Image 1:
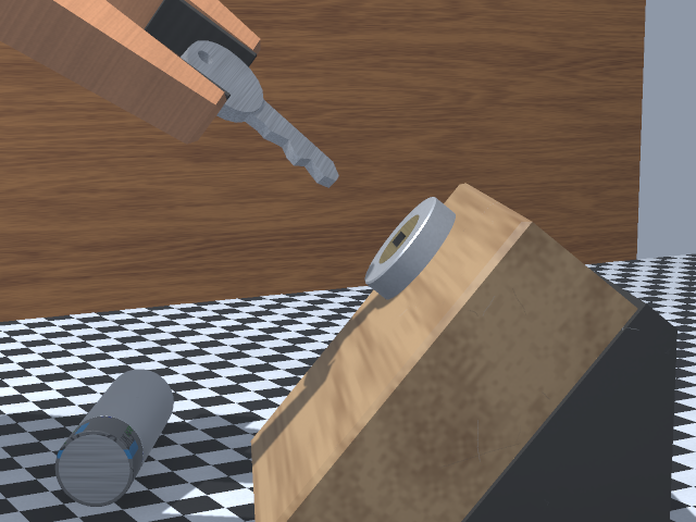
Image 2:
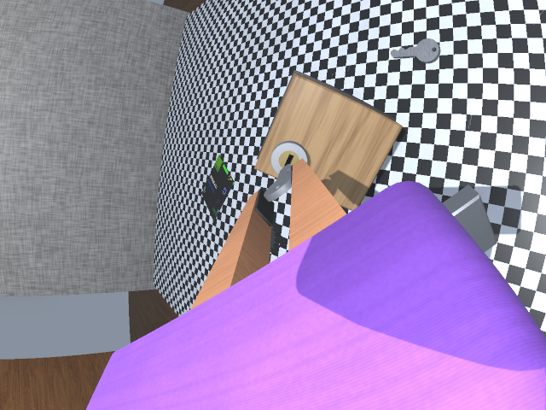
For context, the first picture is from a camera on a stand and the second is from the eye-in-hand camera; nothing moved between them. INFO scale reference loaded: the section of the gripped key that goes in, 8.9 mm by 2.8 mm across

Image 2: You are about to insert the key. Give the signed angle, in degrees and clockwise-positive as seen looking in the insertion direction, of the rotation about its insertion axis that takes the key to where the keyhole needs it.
-29°
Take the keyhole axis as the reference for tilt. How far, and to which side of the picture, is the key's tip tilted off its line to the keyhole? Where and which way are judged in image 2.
3° to the right
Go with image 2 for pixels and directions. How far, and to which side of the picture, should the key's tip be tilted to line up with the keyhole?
3° to the left
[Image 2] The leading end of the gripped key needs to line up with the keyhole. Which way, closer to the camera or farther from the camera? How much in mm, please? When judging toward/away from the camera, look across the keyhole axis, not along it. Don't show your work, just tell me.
2.3 mm farther
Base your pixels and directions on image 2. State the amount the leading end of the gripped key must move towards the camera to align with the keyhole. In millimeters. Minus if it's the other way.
-2.3
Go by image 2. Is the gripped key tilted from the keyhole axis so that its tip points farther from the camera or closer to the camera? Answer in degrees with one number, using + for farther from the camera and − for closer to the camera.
1
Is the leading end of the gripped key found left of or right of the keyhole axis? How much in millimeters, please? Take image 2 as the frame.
0.4 mm left
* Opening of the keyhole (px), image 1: (399, 239)
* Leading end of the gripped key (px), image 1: (333, 181)
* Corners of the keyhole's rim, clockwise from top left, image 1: (401, 230), (406, 236), (396, 247), (392, 242)
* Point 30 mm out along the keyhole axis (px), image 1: (301, 161)
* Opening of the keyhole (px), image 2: (289, 160)
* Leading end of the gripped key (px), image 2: (287, 166)
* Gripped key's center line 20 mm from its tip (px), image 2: (284, 177)
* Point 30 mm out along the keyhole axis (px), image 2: (286, 175)
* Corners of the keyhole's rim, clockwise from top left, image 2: (289, 153), (294, 155), (288, 167), (284, 165)
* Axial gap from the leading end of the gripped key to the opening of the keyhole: 21.1 mm
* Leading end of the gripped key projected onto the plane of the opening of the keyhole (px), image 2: (288, 157)
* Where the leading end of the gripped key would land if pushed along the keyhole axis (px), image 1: (402, 237)
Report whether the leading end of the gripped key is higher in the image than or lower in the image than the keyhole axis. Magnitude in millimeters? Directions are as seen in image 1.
1.0 mm higher
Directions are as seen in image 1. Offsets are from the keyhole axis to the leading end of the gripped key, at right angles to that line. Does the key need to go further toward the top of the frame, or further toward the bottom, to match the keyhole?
Further toward the bottom
